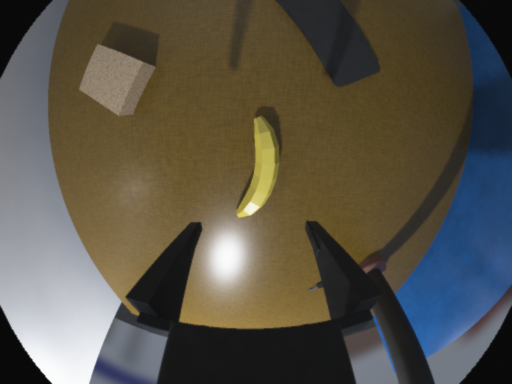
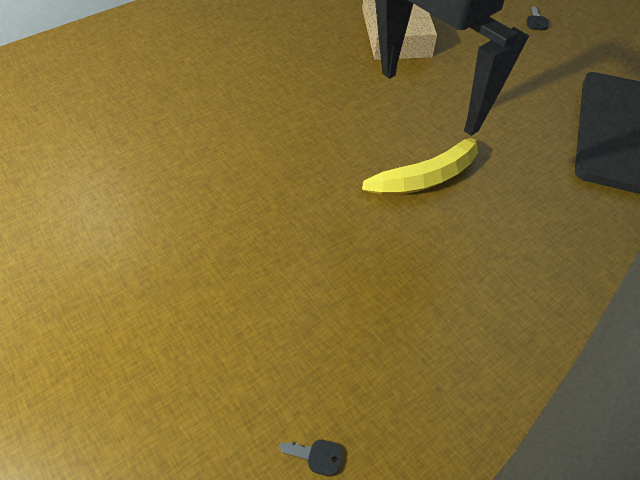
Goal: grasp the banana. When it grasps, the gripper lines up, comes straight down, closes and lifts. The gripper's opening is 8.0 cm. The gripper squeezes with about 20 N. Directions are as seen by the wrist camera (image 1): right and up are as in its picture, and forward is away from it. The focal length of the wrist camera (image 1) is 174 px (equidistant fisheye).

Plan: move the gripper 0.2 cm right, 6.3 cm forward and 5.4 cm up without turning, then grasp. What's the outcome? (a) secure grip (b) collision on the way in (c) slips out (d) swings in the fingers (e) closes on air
a

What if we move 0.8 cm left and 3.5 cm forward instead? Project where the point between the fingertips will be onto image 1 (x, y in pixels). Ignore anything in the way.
[245, 218]

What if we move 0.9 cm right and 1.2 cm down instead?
[265, 240]
